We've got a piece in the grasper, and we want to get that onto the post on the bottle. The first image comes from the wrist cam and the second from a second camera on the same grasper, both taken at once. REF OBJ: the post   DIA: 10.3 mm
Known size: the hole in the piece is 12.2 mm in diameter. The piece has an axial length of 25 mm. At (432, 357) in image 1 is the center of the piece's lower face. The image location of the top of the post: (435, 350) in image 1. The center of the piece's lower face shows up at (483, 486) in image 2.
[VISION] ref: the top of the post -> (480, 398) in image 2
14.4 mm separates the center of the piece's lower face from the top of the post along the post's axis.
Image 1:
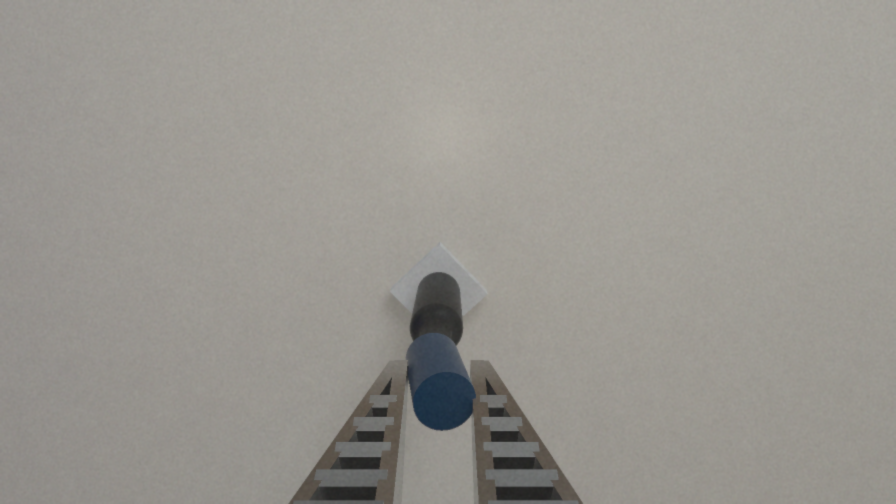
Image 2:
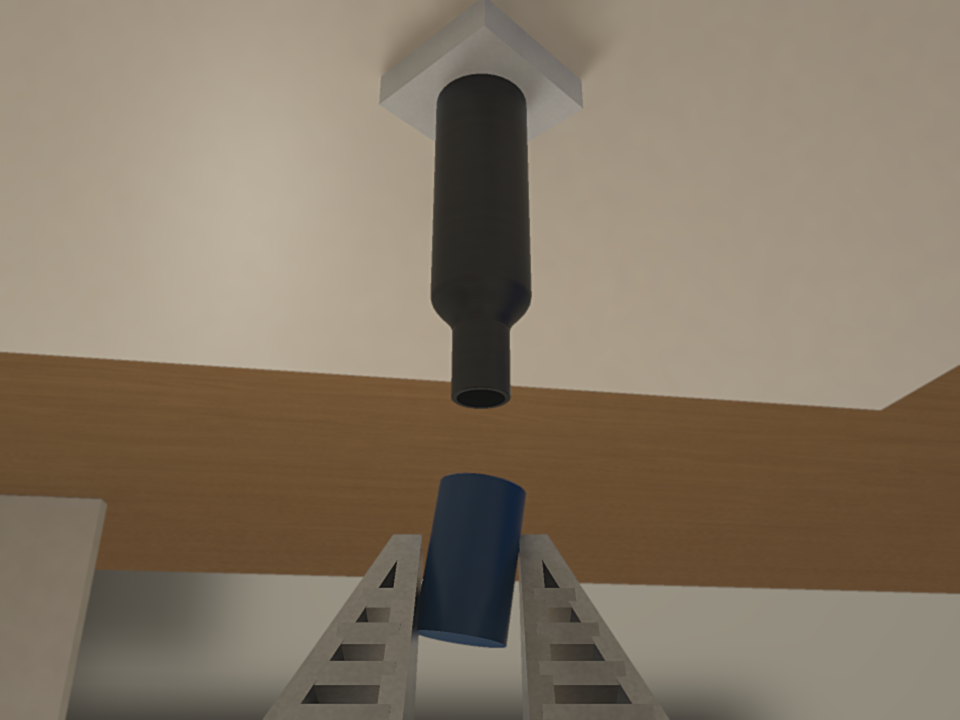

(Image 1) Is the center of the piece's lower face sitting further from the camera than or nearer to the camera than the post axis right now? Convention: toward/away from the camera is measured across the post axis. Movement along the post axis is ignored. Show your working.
Image 1: leading end at (432, 357), post at (435, 350)
Image 2: leading end at (483, 486), post at (480, 398)
Let g be the gap along the axis, d the offset away from image 1's camera, and s the offset to the right in image 1
s ≈ -0.7 mm
In image 1 it looks 1.9 mm out along the axis: 0.38 g + 0.93 d + 0.01 s = 1.9
In image 2 it looks 14.9 mm out along the axis: 0.93 g - 0.37 d - 0.02 s = 14.9
Solving: g = 14.5 mm, d = -3.9 mm
Final answer: Nearer

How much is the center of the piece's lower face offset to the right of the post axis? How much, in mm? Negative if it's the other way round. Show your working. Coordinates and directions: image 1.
Leading end at (432, 357), post at (435, 350)
Gap along the axis ≈ 14.4 mm
Pushed straight on, it lands at (433, 338)
Its miss has a component of 2.3 px to the left
Scale that way ≈ 3.28 px/mm
Offset = 2.3 / 3.28 = 0.7 mm
Final answer: -0.7

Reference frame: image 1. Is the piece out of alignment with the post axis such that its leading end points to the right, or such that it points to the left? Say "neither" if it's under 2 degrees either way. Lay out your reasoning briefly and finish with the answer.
Leading end at (432, 357)
20 mm back along its center line: (441, 391)
If it were straight, that would be at (429, 390)
The difference has a component of 12.3 px to the right
At about 4.19 px/mm, that's 12.3 / 4.19 = 2.9 mm
Its tail end leans asin(2.9 / 20) = 8° that way, so its leading end points to the left
Final answer: Left
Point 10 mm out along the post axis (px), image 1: (434, 364)
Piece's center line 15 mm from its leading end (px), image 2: (469, 575)
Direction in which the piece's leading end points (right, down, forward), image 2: [0.15, -0.90, 0.42]
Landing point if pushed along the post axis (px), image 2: (483, 406)
